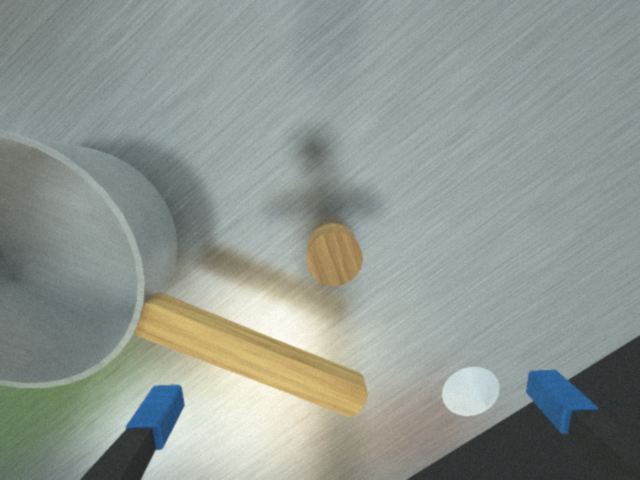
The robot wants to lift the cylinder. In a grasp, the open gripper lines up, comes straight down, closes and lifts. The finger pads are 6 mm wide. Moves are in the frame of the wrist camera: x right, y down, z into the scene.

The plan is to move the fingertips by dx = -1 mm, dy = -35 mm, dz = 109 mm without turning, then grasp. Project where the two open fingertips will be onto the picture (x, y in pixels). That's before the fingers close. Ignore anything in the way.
(251, 261) and (419, 255)

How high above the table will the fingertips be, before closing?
30 mm

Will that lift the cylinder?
No

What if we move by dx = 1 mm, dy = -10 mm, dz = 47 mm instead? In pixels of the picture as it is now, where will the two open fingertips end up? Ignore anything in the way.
(228, 325) and (465, 316)

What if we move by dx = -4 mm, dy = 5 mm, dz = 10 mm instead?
(182, 396) and (495, 384)

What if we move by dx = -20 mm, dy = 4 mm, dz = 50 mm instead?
(183, 353) and (415, 344)

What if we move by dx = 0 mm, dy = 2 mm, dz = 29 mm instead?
(213, 366) and (482, 355)

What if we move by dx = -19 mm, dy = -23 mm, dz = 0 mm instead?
(121, 320) and (463, 307)

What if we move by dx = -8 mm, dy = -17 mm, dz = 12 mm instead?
(175, 330) and (482, 318)
